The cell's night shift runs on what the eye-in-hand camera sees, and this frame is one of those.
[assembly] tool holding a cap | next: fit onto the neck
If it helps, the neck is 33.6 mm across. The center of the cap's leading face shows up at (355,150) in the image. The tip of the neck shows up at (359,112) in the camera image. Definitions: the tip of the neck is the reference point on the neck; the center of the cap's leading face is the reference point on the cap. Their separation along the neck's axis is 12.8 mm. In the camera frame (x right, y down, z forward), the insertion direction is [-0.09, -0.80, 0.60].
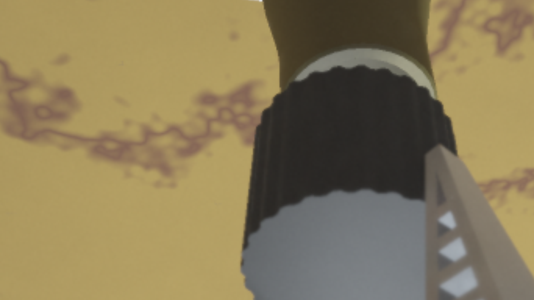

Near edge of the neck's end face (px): (353,48)
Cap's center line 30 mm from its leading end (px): (357,266)
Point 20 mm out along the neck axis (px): (367,181)
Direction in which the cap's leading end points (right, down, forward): [-0.03, -0.77, 0.63]
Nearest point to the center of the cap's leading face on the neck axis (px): (364,155)
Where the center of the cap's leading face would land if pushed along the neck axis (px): (350,107)

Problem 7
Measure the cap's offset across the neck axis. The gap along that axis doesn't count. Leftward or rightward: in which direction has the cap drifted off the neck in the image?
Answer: Leftward

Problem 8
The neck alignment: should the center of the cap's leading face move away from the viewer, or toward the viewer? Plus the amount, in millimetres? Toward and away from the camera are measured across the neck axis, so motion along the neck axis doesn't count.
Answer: Away, 1.7 mm

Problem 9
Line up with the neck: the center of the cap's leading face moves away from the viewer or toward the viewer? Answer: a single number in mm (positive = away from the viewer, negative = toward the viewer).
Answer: 1.7

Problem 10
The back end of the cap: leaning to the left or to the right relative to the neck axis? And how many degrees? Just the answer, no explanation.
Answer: Left, 3°

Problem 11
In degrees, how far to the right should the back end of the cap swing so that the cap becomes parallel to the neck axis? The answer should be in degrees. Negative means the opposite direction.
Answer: 3

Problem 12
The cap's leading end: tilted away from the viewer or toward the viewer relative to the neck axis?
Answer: Away

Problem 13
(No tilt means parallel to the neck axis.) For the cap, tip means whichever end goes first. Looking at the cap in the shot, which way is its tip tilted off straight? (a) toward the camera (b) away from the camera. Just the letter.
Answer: b
